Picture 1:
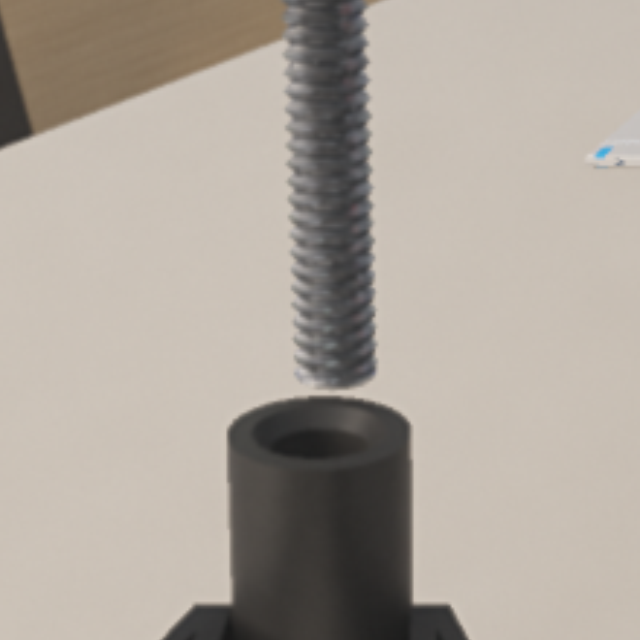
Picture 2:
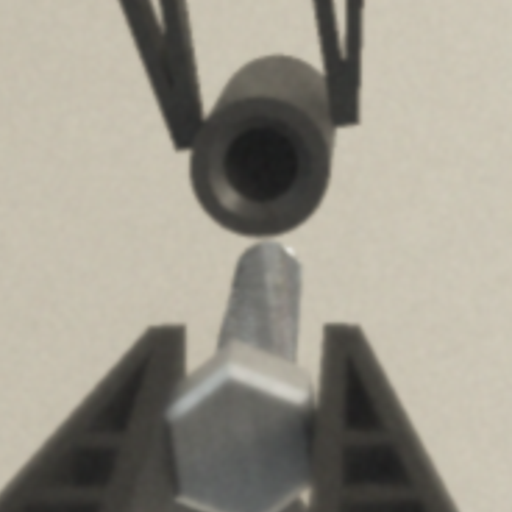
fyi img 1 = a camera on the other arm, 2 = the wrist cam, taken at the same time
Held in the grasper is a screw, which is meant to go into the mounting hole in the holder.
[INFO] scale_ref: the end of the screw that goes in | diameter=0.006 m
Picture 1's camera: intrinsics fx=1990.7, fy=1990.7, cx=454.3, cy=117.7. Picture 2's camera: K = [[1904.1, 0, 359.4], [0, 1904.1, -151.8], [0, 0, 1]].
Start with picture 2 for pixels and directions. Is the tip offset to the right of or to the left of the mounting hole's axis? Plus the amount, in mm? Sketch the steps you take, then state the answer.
Tip at (268, 273), mounting hole at (259, 167)
Gap along the axis ≈ 0.2 mm
Pushed straight in, it lands at (268, 272)
Its miss has a component of 9.0 px to the right
Scale that way ≈ 11.68 px/mm
Offset = 9.0 / 11.68 = 0.8 mm
Answer: 0.8 mm right

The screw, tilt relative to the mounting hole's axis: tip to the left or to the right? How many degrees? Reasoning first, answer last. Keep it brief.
Tip at (268, 273)
30 mm back along its center line: (251, 382)
If it were straight, that would be at (244, 375)
The difference has a component of 7.6 px to the right
At about 14.34 px/mm, that's 7.6 / 14.34 = 0.5 mm
Its back end leans asin(0.5 / 30) = 1° that way, so its tip points to the left
Answer: 1° left

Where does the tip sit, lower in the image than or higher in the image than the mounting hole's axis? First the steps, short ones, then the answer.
Tip at (268, 273), mounting hole at (259, 167)
Gap along the axis ≈ 0.2 mm
Pushed straight in, it lands at (268, 272)
Its miss has a component of 105.4 px toward the bottom of the picture
Scale that way ≈ 11.66 px/mm
Offset = 105.4 / 11.66 = 9.0 mm
Answer: Lower
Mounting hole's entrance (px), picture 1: (319, 431)
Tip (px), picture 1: (336, 376)
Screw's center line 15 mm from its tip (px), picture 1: (329, 170)
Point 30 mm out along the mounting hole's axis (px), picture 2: (233, 245)
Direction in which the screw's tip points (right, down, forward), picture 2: [-0.01, -0.03, 1.00]
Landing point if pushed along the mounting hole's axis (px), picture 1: (336, 379)

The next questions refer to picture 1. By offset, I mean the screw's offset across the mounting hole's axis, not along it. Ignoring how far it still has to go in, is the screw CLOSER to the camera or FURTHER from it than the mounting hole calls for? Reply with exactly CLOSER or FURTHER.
FURTHER

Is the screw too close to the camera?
No.
